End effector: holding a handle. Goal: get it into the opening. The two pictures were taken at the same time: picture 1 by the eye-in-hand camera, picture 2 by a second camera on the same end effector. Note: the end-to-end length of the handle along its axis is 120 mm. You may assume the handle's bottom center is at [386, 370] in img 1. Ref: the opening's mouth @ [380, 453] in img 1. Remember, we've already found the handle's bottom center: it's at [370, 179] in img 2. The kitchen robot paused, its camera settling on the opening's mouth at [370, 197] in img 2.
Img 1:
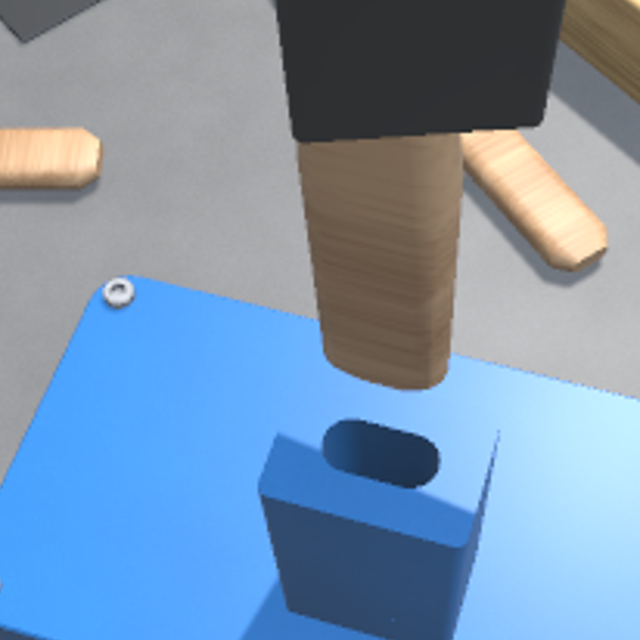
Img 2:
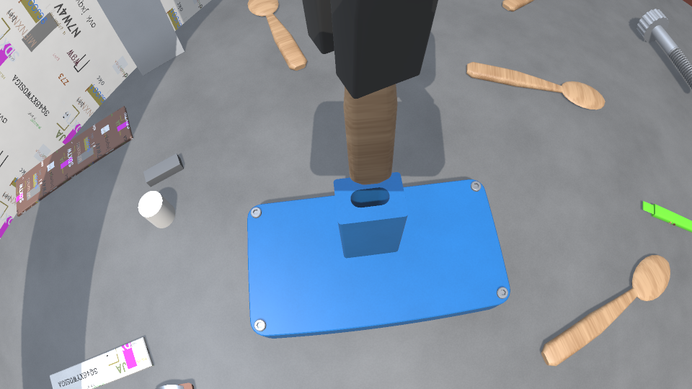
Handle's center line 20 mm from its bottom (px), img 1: [383, 281]
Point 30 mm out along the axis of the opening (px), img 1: [379, 331]
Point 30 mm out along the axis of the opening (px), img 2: [371, 159]
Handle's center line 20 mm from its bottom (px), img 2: [370, 146]
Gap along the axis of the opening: 0.0190 m
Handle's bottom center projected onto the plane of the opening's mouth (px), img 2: [370, 201]
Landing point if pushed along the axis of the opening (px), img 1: [386, 442]

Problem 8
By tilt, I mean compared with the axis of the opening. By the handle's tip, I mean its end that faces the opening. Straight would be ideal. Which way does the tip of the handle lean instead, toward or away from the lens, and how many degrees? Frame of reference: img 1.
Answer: Away from the lens, 3.3°

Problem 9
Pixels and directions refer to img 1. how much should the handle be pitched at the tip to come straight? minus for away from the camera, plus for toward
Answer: +3.3°

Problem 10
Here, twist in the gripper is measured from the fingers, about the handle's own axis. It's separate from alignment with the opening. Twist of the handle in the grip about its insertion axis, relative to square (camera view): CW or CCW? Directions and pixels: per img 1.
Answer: CW

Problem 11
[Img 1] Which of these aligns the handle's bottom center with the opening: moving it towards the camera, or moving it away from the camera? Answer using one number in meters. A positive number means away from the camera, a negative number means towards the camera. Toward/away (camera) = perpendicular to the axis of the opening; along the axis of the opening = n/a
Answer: -0.0016

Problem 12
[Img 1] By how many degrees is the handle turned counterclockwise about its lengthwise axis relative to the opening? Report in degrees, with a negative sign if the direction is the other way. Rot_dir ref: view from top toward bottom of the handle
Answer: -1.0

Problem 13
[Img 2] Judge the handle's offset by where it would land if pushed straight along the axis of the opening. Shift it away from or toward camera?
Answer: Away

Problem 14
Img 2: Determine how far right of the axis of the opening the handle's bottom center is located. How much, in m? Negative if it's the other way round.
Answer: 0.0000

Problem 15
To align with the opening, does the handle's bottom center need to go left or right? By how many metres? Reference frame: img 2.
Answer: 0.0000 m
